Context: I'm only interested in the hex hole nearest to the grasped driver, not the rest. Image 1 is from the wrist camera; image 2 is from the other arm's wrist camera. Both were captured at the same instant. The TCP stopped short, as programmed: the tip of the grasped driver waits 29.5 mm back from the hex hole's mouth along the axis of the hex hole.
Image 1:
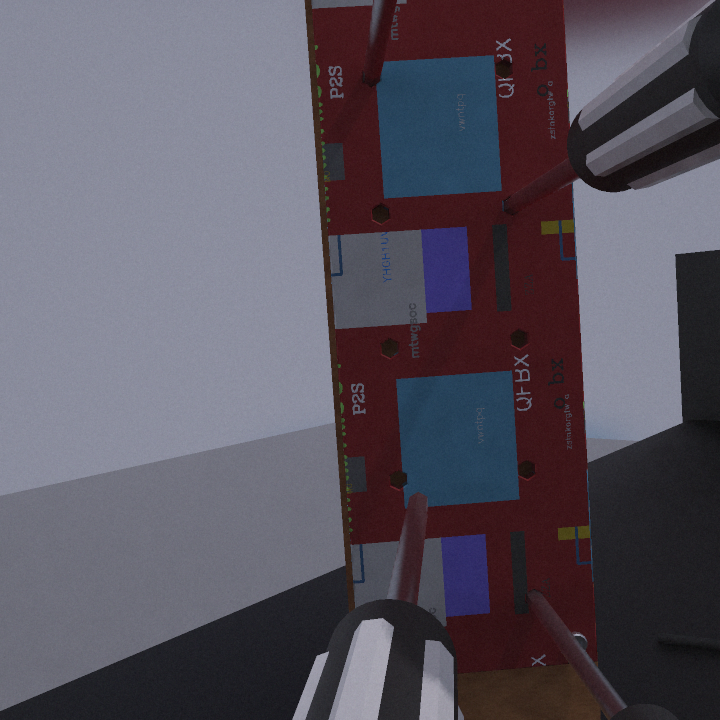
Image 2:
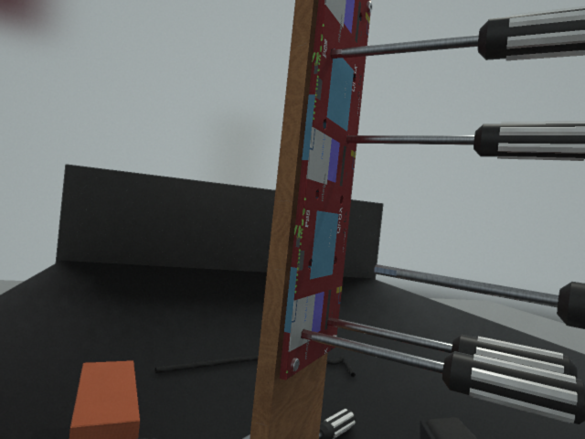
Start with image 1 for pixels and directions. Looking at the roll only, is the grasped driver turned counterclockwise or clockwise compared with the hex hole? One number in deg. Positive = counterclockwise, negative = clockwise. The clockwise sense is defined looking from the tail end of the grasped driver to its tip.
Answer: -1

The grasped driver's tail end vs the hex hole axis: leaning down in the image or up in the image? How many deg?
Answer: Down, 1°

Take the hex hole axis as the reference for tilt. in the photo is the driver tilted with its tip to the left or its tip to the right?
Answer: right

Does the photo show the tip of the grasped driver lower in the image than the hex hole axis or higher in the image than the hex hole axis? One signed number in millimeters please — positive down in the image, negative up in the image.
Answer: -2.2
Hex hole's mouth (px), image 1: (398, 480)
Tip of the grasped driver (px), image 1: (418, 501)
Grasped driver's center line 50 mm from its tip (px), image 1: (402, 598)
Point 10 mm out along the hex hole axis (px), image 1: (402, 489)
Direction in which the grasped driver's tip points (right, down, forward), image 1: [0.12, -0.07, 0.99]
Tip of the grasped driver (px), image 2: (375, 269)
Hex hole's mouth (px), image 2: (310, 264)
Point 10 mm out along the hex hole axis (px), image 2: (331, 267)
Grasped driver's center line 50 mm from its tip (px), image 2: (506, 292)
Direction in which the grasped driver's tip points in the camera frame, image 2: [-0.80, -0.09, 0.59]
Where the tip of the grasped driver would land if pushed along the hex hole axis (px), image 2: (312, 259)
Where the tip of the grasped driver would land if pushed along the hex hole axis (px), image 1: (404, 471)
